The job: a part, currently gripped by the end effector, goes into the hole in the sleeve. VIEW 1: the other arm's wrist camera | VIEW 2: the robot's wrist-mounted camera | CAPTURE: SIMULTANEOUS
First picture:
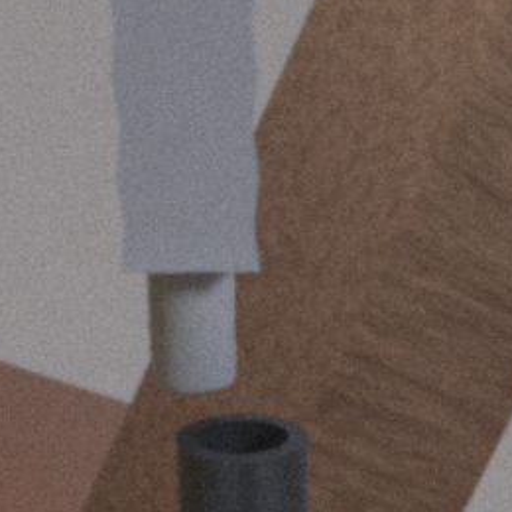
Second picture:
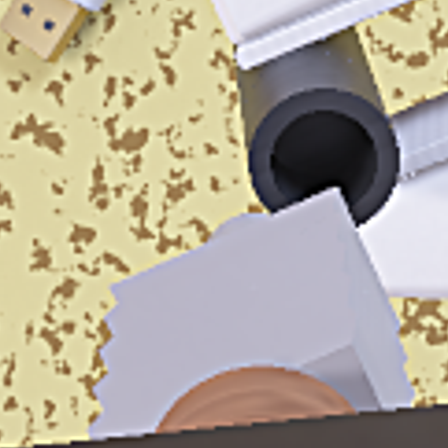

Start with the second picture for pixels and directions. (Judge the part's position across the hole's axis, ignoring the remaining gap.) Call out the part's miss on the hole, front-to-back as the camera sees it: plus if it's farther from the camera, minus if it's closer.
+6 mm
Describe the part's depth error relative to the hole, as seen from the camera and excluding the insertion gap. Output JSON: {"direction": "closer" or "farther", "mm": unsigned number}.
{"direction": "farther", "mm": 6}
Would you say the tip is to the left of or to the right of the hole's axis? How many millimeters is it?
left, 6 mm
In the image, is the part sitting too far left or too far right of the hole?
Left
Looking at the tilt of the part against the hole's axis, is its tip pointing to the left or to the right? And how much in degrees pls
right, 1.3°
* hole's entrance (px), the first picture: (242, 436)
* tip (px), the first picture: (193, 379)
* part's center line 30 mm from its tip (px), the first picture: (183, 22)
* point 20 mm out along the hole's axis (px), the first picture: (236, 200)
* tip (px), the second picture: (254, 259)
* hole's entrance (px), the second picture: (324, 162)
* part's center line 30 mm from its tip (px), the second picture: (258, 390)
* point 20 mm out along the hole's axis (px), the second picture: (341, 233)
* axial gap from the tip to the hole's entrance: 3 mm
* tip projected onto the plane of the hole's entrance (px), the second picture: (253, 250)
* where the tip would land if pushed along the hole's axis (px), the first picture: (194, 407)
